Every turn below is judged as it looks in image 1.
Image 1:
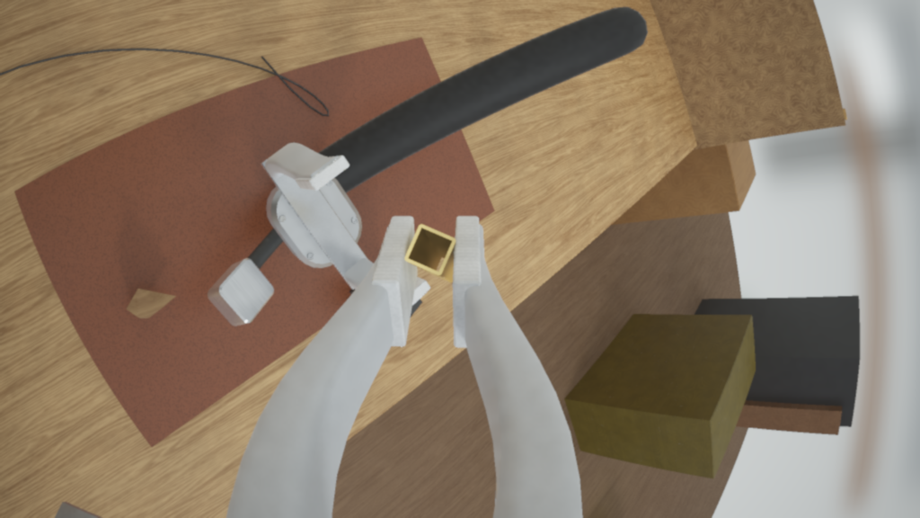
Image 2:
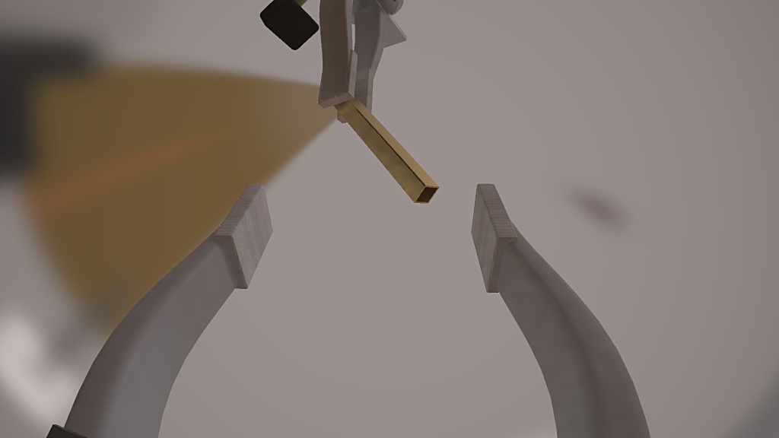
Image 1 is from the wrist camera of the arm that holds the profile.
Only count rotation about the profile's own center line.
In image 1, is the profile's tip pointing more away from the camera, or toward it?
away
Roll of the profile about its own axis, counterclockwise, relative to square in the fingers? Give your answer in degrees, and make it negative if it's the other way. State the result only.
-23.2
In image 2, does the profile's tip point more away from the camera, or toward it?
toward
